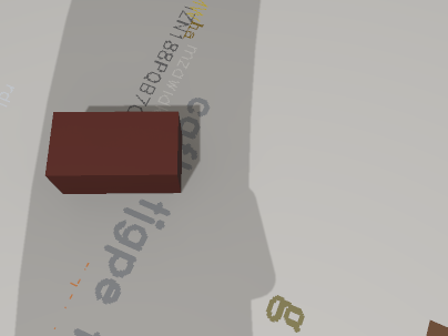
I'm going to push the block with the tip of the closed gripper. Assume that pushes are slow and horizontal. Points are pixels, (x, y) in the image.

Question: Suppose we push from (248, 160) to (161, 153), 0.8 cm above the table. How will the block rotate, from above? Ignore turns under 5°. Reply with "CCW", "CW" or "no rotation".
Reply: no rotation
